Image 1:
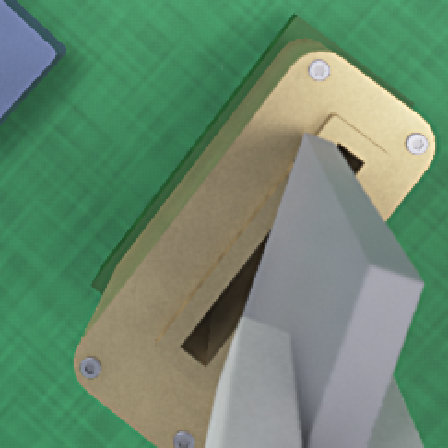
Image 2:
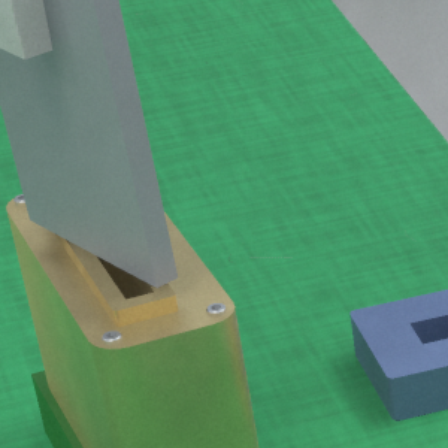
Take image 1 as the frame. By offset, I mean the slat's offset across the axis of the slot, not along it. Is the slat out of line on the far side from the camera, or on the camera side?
On the far side from the camera, 1 mm.
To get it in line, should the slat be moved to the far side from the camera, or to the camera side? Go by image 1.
To the camera side, 1 mm.
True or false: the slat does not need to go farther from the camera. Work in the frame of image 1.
True
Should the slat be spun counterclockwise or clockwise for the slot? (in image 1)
Clockwise
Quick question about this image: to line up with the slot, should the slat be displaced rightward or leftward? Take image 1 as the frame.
It should be displaced leftward.
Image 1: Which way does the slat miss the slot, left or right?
right
